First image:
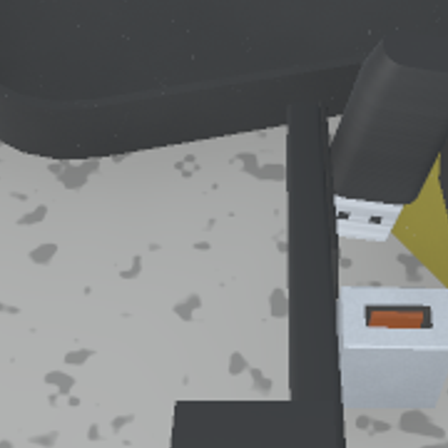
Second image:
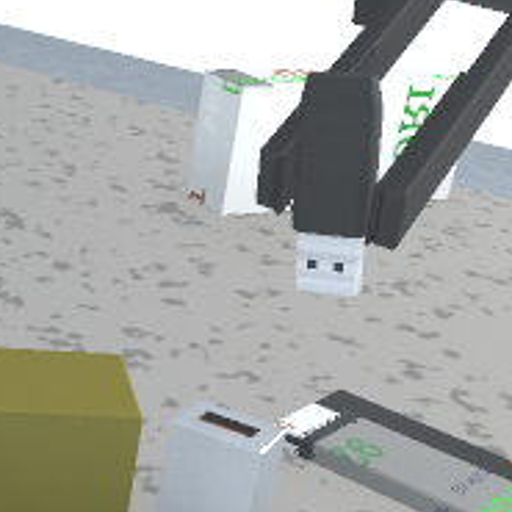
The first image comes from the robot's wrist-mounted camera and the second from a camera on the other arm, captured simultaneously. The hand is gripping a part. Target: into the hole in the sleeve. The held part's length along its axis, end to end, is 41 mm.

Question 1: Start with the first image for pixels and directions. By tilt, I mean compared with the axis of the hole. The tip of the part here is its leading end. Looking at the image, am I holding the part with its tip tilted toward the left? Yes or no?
Yes
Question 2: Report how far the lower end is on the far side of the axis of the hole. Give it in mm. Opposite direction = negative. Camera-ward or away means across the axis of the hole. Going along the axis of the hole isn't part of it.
-7.1
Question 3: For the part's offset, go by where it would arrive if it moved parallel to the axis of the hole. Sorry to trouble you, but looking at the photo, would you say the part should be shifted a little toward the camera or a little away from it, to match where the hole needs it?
away
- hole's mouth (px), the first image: (398, 316)
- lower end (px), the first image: (349, 227)
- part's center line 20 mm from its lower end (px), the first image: (384, 149)
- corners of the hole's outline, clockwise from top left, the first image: (364, 304), (430, 305), (432, 328), (365, 327)
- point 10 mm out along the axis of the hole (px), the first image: (406, 287)
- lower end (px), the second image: (327, 291)
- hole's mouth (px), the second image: (229, 424)
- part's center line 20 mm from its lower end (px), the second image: (334, 189)
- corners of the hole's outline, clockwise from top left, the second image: (197, 418), (207, 410), (261, 429), (251, 438)
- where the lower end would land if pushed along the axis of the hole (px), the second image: (293, 437)
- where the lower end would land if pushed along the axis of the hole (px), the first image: (328, 333)
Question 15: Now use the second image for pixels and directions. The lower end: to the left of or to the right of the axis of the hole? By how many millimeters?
13.8 mm right
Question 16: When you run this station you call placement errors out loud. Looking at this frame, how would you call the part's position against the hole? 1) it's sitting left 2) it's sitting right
2
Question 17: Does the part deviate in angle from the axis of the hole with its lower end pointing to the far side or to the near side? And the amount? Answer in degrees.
3° to the near side
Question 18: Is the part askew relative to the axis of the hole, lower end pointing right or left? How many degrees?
8° right
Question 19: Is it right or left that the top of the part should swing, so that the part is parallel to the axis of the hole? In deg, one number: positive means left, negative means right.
-8
